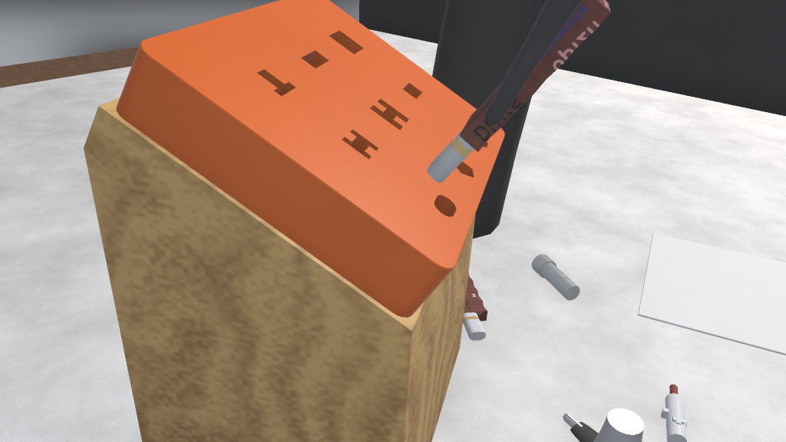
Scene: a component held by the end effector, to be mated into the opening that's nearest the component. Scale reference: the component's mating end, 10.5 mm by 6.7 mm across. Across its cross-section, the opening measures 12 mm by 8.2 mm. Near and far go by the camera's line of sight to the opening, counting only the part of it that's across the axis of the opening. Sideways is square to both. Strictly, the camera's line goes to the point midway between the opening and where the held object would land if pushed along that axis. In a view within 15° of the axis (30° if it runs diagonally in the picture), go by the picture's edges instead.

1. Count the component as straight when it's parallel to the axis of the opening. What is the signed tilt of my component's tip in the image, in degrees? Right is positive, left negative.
-5°

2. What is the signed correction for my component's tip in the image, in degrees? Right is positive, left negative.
5°

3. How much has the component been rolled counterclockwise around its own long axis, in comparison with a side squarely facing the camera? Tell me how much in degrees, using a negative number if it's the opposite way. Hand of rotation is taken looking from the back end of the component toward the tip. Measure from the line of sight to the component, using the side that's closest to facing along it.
5

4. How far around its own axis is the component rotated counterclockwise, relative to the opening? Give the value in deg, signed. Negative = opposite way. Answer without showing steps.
0
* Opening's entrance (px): (445, 205)
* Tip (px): (436, 173)
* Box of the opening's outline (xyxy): [434, 195, 456, 216]
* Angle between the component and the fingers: 12°
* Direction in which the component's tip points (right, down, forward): [-0.60, 0.63, 0.50]

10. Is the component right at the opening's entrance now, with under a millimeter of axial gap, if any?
No
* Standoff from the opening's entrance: 0.0083 m
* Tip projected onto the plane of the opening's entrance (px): (422, 191)
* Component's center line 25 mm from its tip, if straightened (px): (480, 115)
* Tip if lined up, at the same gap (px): (459, 188)
